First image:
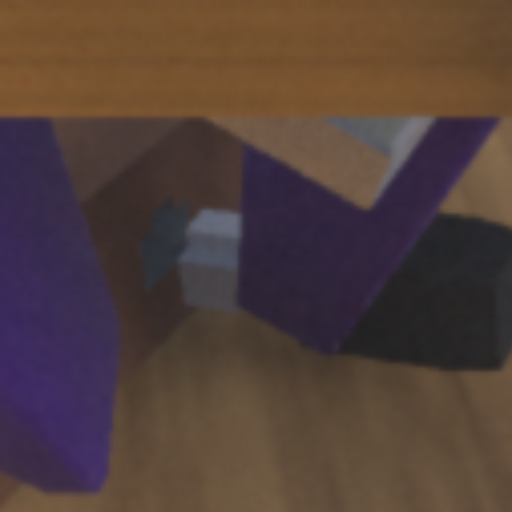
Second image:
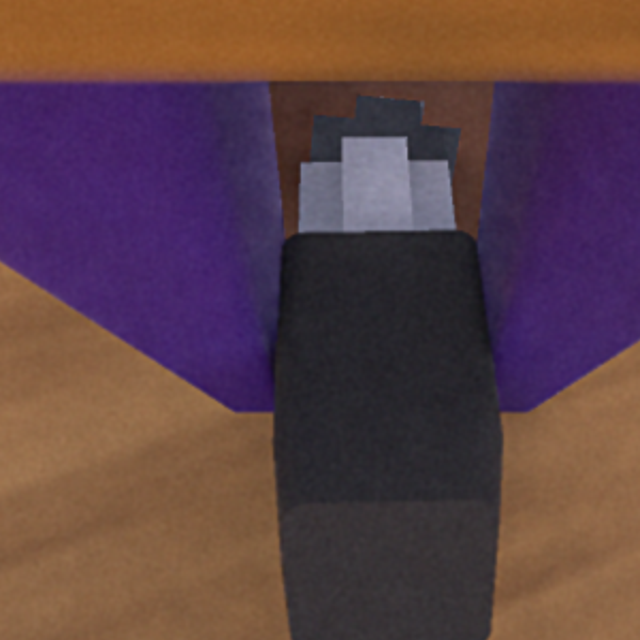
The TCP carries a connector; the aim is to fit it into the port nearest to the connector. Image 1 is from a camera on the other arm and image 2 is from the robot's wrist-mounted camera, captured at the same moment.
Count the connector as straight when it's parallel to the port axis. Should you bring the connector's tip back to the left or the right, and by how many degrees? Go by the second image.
The right, 2°
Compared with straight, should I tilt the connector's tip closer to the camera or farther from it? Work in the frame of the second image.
Closer to the camera.
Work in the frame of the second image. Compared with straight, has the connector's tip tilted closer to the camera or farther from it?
Farther from the camera.
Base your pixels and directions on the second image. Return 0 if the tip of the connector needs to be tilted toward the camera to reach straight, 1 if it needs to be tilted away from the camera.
0
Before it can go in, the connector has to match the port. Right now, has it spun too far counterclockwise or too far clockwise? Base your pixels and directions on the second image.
counterclockwise
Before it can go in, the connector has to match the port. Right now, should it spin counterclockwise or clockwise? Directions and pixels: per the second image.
clockwise
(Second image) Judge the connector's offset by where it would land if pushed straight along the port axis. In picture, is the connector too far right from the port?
No
